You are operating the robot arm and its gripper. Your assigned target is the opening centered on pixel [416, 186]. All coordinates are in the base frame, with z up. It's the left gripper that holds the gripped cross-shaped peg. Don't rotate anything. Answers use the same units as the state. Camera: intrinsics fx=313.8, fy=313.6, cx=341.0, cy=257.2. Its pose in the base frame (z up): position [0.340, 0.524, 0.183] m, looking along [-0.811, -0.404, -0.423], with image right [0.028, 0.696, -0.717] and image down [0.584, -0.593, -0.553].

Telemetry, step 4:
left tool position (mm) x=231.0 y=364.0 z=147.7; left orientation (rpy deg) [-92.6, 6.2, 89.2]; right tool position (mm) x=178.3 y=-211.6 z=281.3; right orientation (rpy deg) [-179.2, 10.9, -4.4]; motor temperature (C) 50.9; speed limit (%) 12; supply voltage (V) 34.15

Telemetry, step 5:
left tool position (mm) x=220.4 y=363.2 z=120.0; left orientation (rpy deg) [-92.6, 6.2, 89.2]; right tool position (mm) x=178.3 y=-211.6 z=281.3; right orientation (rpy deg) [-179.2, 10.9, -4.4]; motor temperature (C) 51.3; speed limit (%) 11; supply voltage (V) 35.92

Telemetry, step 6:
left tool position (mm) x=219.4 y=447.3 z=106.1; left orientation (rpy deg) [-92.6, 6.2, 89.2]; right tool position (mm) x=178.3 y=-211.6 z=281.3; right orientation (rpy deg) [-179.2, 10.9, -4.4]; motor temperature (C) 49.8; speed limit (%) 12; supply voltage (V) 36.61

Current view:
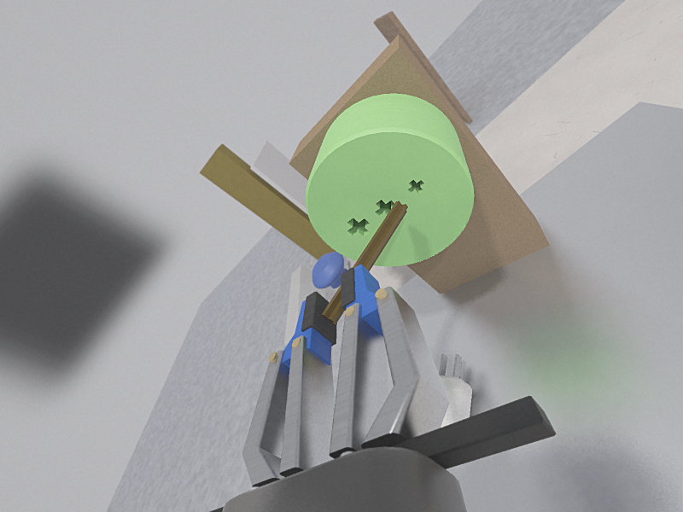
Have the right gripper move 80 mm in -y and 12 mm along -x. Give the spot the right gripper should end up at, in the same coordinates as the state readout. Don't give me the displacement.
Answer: x=166.3 y=-291.6 z=281.3

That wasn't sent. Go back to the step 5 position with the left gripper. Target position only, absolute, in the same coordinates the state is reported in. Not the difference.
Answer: x=220.4 y=363.2 z=120.0

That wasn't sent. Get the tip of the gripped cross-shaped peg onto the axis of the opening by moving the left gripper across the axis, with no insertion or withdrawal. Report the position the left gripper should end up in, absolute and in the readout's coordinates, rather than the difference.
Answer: x=221.8 y=458.0 z=106.6
